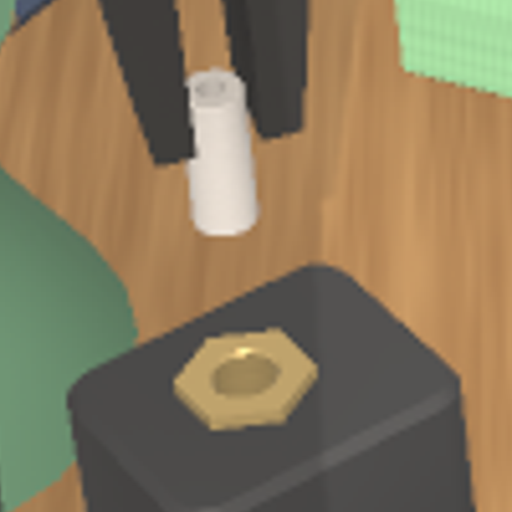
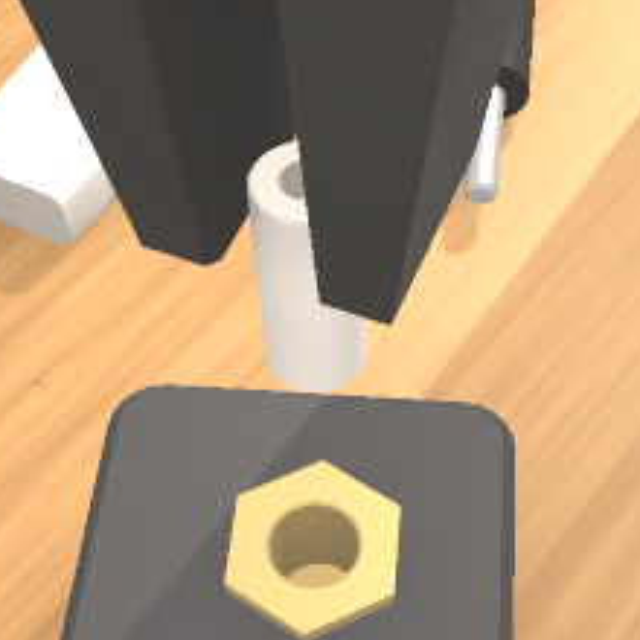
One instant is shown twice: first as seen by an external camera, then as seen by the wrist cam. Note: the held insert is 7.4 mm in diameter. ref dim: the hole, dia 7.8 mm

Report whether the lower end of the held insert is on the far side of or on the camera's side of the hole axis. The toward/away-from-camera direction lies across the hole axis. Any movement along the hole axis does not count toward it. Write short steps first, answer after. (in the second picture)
The second picture: tip at x=316, y=350, hole at x=313, y=543
The first picture: tip at x=225, y=215, hole at x=244, y=373
Let g be the gap along the axis, d the offset away from the second picture's camera, and s the offset to the right in the second picture
s ≈ 1.3 mm
In the second picture it looks 13.7 mm out along the axis: 0.45 g + 0.89 d - 0.01 s = 13.7
In the first picture it looks 17.6 mm out along the axis: 0.78 g - 0.52 d - 0.36 s = 17.6
Solving: g = 25.0 mm, d = 2.8 mm
Answer: Far side
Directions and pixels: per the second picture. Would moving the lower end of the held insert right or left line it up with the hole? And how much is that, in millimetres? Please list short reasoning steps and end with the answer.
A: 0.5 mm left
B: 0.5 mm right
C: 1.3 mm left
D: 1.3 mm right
Tip at x=316, y=350, hole at x=313, y=543
Gap along the axis ≈ 25.0 mm
Pushed straight in, it lands at x=326, y=513
Its miss has a component of 15.1 px right
Scale that way ≈ 11.52 px/mm
Offset = 15.1 / 11.52 = 1.3 mm
Answer: C
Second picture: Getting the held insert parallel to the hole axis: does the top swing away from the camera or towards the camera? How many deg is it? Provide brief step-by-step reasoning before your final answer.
If it were straight, the held insert would be seen about 35° from end-on
It's seen about 37° from end-on
Its top leans 37 - 35 = 2° away from the camera, so its tip points towards the camera
Answer: Towards, 2 degrees
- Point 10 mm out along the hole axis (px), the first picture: x=234, y=305
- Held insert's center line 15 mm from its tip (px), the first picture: x=213, y=108
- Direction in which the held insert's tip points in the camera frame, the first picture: [0.05, 0.88, 0.47]
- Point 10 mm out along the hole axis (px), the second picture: x=309, y=487
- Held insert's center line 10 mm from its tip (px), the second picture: x=310, y=260
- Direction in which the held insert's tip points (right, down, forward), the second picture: [0.00, 0.62, 0.79]
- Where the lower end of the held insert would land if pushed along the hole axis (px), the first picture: x=251, y=389
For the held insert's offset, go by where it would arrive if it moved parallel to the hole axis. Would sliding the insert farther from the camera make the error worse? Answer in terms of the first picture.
No
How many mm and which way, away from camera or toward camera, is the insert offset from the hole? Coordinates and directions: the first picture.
3.0 mm toward the camera.
